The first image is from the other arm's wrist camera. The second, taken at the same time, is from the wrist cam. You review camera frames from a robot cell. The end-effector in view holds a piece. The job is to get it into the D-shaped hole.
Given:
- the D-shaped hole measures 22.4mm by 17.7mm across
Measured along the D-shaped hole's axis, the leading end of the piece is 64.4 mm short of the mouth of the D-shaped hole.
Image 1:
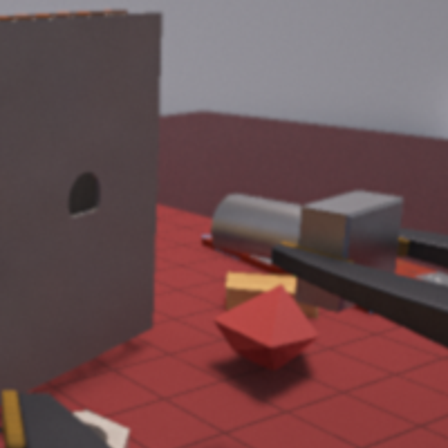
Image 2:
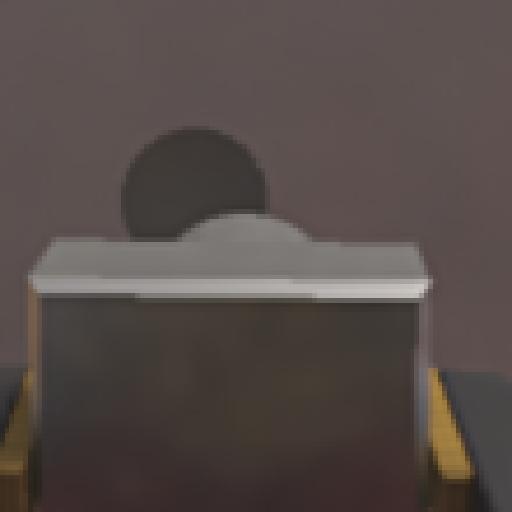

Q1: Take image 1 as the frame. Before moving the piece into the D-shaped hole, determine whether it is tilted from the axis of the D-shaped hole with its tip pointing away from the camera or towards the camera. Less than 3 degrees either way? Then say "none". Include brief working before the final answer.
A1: If it were straight, the piece would be seen about 64° from end-on
It's seen about 55° from end-on
Its tail end leans 64 - 55 = 9° towards the camera, so its tip points away from the camera
Answer: Away
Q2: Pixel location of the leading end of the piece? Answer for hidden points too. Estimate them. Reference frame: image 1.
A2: (230, 224)
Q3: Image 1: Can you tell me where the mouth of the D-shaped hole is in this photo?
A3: (85, 198)
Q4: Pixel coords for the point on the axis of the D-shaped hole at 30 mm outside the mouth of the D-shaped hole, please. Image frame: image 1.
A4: (148, 209)
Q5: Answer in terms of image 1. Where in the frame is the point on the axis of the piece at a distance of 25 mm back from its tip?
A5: (295, 238)
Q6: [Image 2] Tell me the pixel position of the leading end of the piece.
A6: (245, 313)
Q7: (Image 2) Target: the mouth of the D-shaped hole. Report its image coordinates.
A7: (194, 201)
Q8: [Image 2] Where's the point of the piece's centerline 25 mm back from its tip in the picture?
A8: (237, 380)
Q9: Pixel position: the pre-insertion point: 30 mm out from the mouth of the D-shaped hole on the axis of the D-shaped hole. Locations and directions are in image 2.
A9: (216, 242)
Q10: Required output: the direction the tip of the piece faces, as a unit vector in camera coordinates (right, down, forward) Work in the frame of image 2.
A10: [0.09, -0.08, 0.99]
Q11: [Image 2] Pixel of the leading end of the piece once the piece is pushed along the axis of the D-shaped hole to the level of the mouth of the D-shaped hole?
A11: (190, 205)
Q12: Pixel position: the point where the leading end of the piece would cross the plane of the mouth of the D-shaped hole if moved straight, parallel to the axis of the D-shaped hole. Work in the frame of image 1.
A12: (84, 200)
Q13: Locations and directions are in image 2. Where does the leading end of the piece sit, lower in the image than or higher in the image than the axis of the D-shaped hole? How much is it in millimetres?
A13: 0.6 mm lower
